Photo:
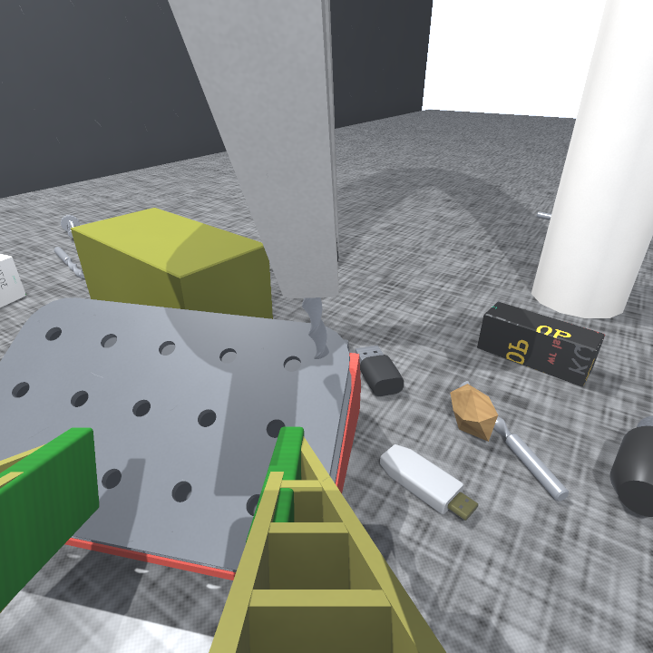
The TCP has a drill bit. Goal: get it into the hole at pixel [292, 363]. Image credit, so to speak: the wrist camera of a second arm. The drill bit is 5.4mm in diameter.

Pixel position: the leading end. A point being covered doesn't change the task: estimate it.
(321, 354)
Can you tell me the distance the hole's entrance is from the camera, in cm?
14.7 cm
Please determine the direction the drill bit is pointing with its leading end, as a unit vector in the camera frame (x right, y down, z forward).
[0.09, 0.57, 0.82]
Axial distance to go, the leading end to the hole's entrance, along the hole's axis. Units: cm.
0.54 cm
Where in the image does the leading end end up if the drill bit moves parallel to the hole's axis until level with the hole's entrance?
(323, 362)
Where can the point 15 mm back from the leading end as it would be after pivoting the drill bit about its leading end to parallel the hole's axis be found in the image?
(316, 328)
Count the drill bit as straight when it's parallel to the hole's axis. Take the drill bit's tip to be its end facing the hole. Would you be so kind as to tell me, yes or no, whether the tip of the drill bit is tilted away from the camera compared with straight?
No
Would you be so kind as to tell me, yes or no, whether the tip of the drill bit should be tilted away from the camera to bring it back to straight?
Yes
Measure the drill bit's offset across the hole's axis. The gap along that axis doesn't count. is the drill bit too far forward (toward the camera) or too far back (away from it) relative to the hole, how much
too far forward, 2.5 mm
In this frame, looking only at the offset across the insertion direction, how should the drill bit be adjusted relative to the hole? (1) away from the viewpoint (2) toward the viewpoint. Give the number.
1
